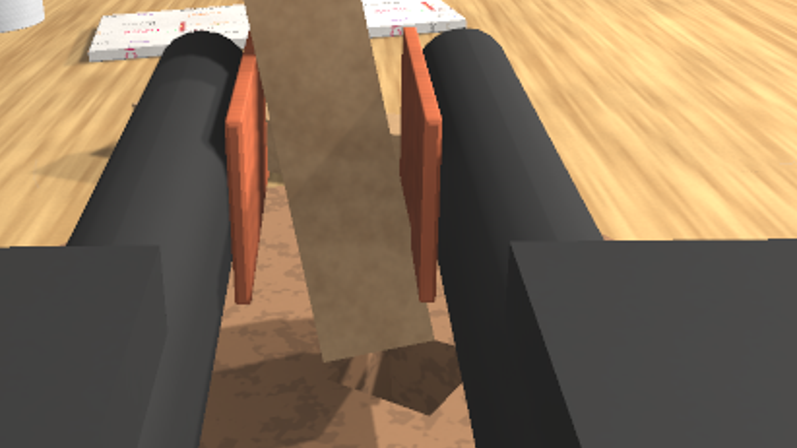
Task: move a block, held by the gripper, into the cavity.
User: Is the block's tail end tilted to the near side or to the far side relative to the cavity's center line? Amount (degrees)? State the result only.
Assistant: Far side, 16°
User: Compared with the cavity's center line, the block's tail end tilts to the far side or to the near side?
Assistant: Far side
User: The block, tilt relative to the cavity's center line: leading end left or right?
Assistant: Right
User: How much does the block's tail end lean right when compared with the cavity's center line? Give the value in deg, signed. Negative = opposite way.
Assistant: -10
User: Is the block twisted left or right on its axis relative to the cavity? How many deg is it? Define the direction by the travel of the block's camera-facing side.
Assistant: Right, 35°
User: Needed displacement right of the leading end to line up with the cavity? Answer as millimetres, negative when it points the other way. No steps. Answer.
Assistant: 3.8
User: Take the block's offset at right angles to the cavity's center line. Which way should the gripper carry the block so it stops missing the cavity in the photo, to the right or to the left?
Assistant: It should carry it to the right.
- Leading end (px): (378, 336)
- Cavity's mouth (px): (407, 367)
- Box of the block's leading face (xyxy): [323, 312, 434, 362]
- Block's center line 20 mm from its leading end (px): (347, 192)
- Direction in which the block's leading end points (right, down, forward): [0.21, 0.98, 0.04]
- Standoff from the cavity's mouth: 5.1 mm
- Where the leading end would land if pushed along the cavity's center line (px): (379, 368)
